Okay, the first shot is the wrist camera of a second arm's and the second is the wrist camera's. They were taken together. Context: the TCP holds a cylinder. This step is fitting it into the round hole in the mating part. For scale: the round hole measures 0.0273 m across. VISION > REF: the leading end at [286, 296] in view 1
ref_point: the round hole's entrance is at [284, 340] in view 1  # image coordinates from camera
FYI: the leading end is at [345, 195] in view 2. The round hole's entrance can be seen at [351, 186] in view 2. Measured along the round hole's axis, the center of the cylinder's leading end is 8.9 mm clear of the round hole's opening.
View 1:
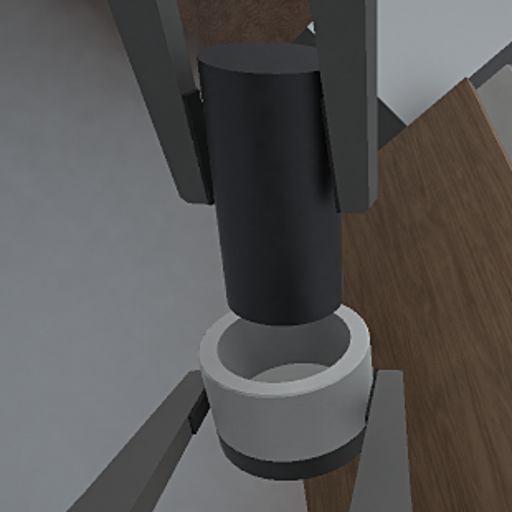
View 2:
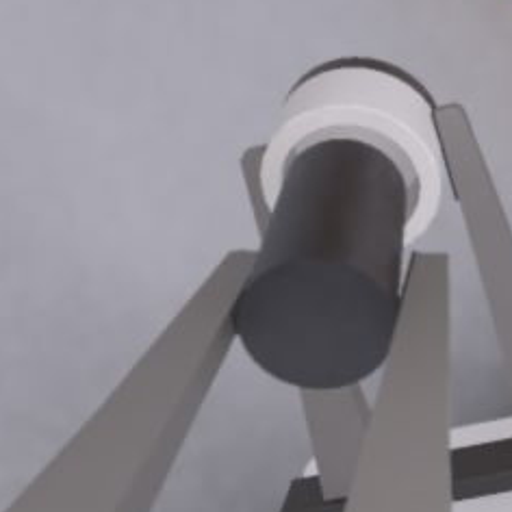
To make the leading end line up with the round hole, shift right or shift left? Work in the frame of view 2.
Right
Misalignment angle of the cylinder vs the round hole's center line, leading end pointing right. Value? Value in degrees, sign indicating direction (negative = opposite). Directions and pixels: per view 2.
0
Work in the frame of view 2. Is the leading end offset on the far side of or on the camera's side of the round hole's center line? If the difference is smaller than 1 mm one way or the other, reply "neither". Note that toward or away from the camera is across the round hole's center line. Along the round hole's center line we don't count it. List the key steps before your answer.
View 2: leading end at [345, 195], round hole at [351, 186]
View 1: leading end at [286, 296], round hole at [284, 340]
Let g be the gap along the axis, d the offset away from view 2's camera, and s the offset to the right in view 2
s ≈ -0.7 mm
In view 2 it looks 1.9 mm out along the axis: 0.51 g + 0.86 d = 1.9
In view 1 it looks 8.8 mm out along the axis: 0.81 g - 0.41 d - 0.42 s = 8.8
Solving: g = 8.9 mm, d = -3.1 mm
=> Camera's side
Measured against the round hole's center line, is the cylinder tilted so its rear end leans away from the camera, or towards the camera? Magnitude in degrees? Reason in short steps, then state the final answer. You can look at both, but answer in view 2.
If it were straight, the cylinder would be seen about 31° from end-on
It's seen about 26° from end-on
Its rear end leans 31 - 26 = 5° towards the camera, so its leading end points away from the camera
=> 5 deg towards
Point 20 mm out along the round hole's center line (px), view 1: [270, 256]
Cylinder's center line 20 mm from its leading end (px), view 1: [279, 203]
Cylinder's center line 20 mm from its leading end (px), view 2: [335, 244]
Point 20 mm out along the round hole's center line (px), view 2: [339, 241]
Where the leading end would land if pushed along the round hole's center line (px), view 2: [350, 172]
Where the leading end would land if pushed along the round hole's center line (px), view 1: [291, 332]
